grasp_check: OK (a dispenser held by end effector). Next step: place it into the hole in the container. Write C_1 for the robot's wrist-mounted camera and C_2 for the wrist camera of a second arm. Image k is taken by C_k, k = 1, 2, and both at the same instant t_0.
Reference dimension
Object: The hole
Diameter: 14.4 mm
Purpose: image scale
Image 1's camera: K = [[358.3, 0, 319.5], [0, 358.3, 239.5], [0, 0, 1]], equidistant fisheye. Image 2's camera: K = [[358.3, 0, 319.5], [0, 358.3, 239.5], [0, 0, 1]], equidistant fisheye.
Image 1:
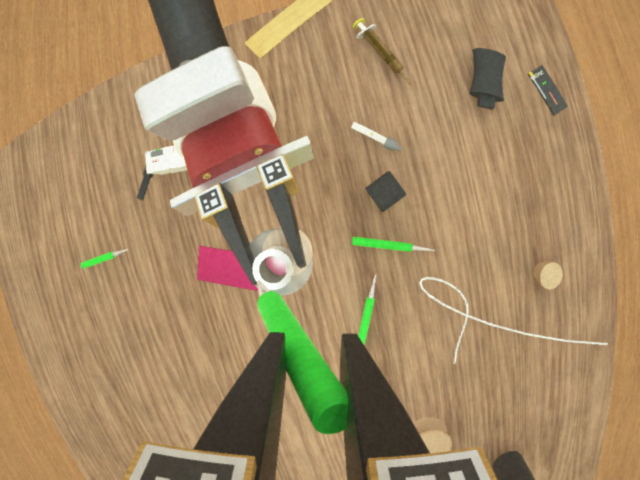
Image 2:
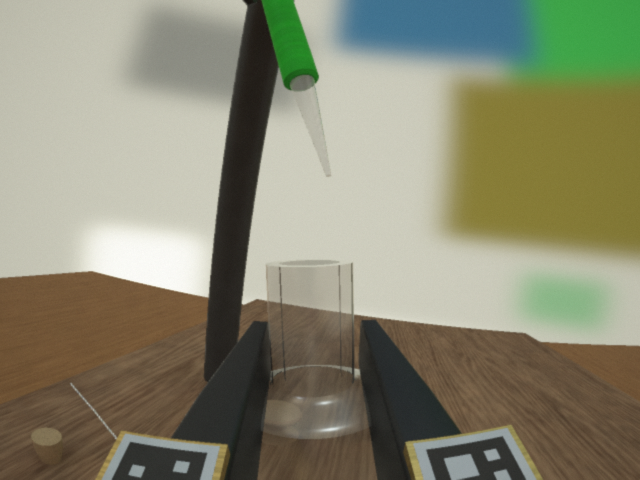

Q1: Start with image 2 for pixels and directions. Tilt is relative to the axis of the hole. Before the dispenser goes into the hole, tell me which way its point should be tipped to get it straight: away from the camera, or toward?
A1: Away
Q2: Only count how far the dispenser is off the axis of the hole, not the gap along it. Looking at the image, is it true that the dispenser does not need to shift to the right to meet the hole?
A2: Yes
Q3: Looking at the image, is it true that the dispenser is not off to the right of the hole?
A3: No
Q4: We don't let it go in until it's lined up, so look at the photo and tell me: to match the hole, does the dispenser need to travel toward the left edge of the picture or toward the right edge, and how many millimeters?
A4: Toward the left edge, 5 mm
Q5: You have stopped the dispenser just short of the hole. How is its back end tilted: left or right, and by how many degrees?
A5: Left, 12°
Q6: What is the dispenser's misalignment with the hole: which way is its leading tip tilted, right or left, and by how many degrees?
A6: Right, 12 degrees
